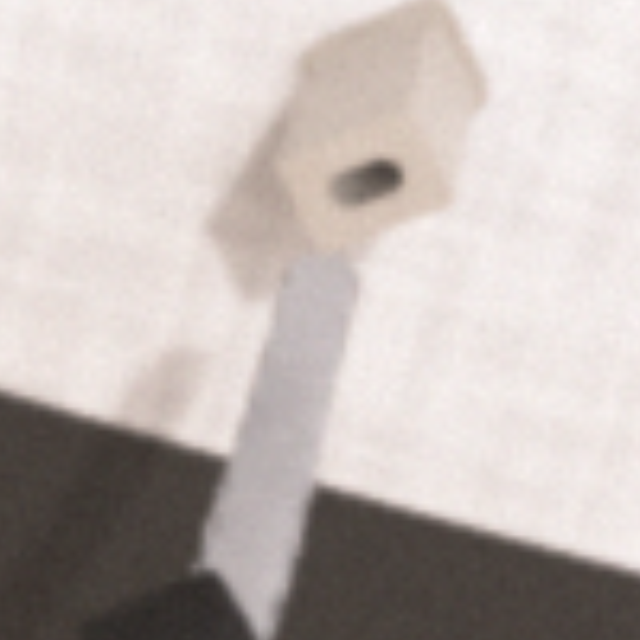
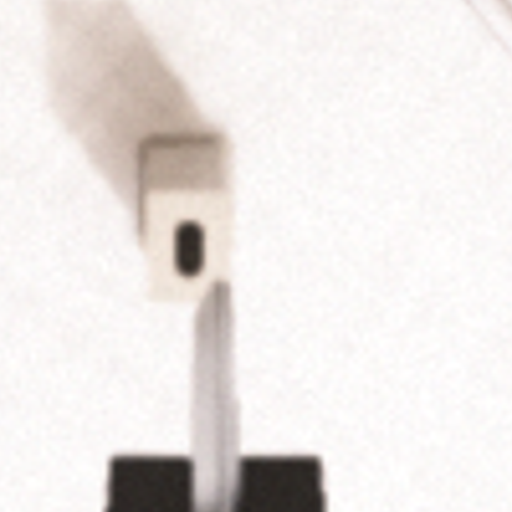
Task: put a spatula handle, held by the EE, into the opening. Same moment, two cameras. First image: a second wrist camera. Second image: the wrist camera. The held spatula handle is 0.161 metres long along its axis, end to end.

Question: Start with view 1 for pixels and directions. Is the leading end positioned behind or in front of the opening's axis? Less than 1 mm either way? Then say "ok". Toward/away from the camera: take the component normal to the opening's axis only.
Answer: In front
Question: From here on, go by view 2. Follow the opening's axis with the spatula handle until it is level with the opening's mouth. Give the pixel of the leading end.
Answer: [207, 249]
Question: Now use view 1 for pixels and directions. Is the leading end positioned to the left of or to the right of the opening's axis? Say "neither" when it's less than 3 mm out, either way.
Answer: neither
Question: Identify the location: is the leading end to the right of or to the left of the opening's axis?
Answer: Left
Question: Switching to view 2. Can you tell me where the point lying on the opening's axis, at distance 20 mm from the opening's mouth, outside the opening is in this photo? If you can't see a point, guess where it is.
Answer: [190, 282]
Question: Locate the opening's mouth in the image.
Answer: [189, 249]
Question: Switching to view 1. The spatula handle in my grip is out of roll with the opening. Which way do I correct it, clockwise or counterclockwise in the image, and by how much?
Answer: Counterclockwise, by 27°.
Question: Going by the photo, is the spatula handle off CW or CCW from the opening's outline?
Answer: It's off 27° CW.
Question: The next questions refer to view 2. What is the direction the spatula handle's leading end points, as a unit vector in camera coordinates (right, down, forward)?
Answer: [0.00, -0.12, 0.99]
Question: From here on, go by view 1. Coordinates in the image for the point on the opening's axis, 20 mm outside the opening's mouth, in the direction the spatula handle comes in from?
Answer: [347, 252]
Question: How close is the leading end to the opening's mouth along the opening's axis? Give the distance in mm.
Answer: 28.8 mm
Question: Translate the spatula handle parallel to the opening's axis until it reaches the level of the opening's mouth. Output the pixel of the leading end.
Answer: [355, 163]
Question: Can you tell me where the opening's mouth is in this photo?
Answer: [366, 183]
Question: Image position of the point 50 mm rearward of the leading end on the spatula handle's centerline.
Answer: [262, 502]
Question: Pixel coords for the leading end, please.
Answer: [326, 263]
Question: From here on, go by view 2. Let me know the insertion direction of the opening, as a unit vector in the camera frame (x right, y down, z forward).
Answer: [-0.02, -0.12, 0.99]
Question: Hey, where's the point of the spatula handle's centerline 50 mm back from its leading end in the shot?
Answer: [214, 412]
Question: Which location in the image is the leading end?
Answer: [212, 298]
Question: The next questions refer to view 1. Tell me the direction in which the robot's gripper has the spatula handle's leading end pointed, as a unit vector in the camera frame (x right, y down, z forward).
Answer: [0.18, -0.38, 0.91]
